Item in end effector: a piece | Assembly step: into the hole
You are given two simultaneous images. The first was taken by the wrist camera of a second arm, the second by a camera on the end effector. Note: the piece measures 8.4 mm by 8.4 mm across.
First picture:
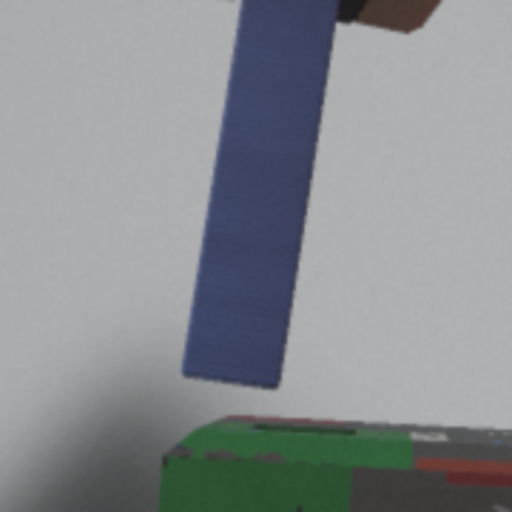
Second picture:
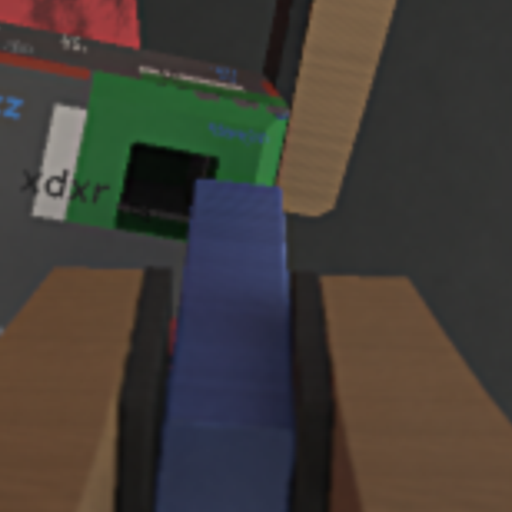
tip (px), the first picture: (230, 382)
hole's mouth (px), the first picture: (304, 429)
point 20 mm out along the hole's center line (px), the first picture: (318, 198)
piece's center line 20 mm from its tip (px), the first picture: (265, 158)
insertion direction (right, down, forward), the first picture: [-0.06, 1.00, -0.04]
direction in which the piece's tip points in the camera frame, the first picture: [-0.14, 0.98, -0.13]
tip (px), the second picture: (234, 224)
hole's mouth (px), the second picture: (166, 192)
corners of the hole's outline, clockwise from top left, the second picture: (131, 141), (219, 157), (201, 243), (113, 228)
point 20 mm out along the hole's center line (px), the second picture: (177, 239)
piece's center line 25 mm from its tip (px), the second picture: (230, 309)
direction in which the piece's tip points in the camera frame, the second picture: [-0.06, -0.14, 0.99]
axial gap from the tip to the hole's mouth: 3.6 mm
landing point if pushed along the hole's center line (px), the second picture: (231, 216)
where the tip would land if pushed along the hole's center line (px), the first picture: (227, 424)
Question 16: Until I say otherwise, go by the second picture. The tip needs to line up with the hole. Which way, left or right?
left
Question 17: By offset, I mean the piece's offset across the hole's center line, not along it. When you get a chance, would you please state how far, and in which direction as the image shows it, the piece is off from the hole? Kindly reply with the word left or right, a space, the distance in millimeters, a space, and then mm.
right 6.3 mm
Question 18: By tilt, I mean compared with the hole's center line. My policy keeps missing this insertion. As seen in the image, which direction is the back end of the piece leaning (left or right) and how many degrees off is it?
Left, 5.7 degrees
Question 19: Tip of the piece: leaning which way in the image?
Right
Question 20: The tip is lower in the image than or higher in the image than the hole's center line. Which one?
lower
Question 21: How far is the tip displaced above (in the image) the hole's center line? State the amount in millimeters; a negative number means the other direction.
-2.5
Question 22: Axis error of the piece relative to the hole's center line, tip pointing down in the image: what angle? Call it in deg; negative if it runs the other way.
-3.4
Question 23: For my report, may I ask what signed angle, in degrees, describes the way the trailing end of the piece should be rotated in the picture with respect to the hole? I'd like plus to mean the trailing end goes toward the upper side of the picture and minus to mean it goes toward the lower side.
+3.4°
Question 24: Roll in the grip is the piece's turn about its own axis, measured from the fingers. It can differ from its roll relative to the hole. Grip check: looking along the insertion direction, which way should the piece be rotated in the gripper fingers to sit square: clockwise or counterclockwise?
Counterclockwise
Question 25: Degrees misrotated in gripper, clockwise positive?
+3.8°
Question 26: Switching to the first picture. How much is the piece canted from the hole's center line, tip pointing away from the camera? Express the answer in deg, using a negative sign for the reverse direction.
-4.1
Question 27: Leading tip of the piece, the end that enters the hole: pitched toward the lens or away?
Toward the lens
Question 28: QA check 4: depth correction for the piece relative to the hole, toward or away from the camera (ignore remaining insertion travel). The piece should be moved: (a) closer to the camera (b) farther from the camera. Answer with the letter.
a
